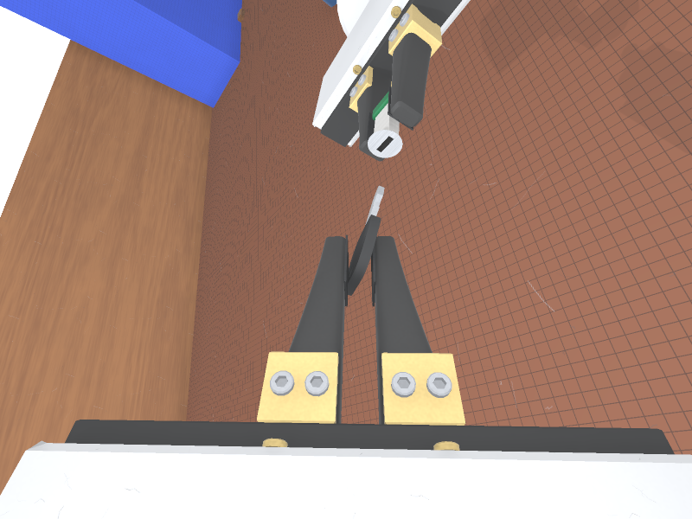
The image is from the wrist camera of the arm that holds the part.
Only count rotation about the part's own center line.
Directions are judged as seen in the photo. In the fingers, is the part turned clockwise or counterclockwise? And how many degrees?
Clockwise, 16 degrees
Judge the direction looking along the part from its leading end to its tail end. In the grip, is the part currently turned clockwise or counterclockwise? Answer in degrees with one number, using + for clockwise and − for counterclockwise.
-16
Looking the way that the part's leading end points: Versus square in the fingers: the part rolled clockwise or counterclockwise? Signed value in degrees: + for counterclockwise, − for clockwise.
-16
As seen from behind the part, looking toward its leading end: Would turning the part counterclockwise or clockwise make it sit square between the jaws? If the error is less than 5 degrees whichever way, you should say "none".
Counterclockwise
